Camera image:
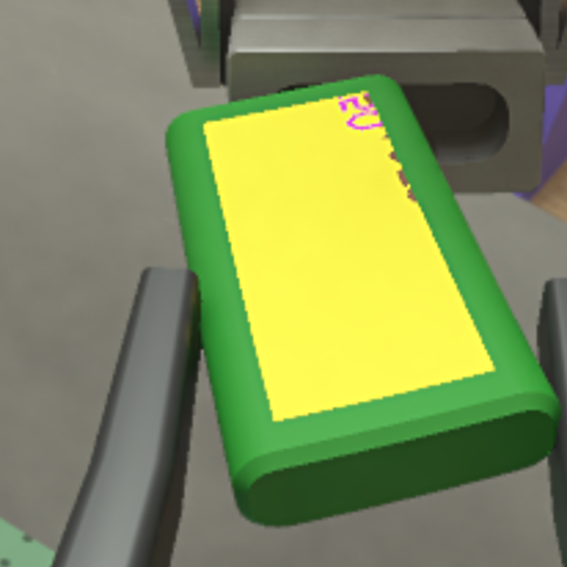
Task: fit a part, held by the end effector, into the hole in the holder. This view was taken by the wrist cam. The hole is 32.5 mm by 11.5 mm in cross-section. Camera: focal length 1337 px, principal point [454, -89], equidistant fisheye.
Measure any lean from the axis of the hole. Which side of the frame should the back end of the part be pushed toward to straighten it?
Left

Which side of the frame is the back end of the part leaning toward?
Right

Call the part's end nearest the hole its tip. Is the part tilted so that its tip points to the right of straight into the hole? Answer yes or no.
no

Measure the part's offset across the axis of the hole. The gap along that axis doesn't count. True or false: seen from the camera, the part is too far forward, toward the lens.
True

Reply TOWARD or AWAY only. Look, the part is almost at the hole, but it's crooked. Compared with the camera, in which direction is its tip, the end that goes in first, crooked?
TOWARD

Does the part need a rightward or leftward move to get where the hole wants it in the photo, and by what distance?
Rightward, 13.4 mm

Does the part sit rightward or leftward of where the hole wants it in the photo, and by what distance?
Leftward, 13.4 mm

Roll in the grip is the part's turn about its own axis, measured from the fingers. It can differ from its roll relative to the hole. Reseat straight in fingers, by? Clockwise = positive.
+7°

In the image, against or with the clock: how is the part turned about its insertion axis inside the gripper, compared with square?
against the clock

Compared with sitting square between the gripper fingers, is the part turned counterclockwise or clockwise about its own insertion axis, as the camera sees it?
Counterclockwise

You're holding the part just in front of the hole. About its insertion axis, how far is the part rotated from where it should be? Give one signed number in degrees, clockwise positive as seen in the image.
-8°
